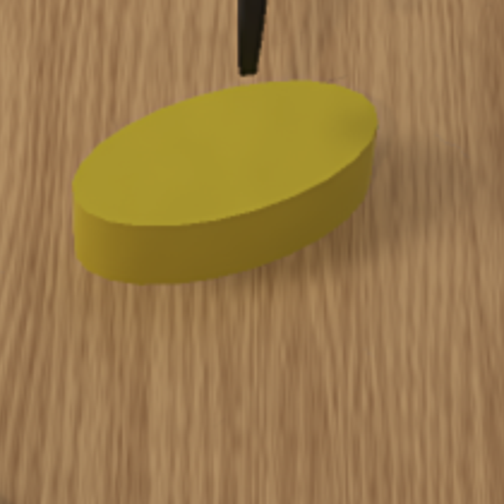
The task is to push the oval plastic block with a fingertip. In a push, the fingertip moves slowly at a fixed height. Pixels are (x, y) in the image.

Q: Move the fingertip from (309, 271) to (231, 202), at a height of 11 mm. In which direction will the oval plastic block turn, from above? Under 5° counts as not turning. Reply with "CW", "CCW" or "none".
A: none
